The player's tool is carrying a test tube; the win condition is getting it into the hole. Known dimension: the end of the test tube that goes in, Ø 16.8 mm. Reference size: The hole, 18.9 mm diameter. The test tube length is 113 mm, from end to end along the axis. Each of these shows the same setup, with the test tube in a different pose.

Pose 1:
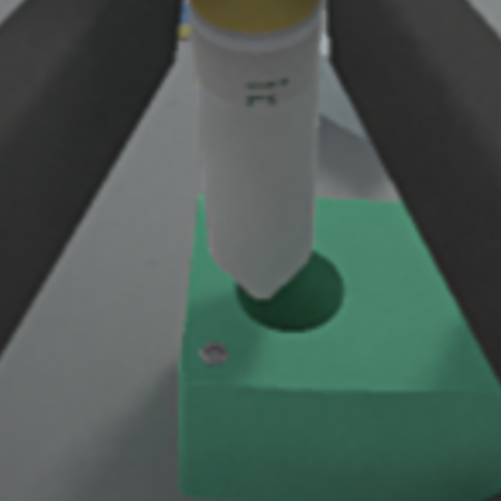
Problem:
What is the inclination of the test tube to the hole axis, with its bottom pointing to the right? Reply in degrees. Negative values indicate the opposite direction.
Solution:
5

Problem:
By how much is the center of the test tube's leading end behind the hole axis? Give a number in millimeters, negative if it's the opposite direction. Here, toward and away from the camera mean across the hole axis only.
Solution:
-1.3
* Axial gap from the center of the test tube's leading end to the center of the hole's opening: 0.3 mm

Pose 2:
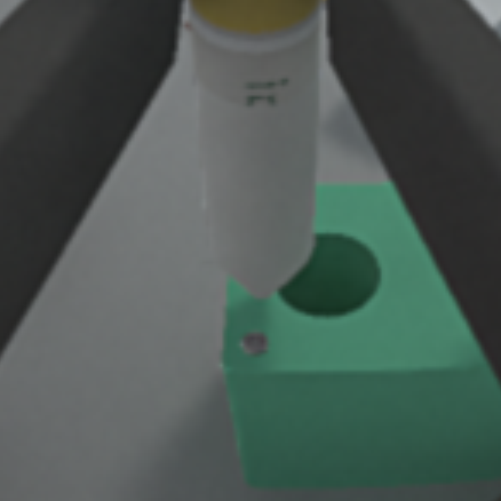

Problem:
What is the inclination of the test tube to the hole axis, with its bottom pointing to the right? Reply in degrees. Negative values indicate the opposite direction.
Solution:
-2

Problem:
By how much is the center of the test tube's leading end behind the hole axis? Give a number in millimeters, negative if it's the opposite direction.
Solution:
-4.2
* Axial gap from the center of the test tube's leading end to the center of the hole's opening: 2.4 mm
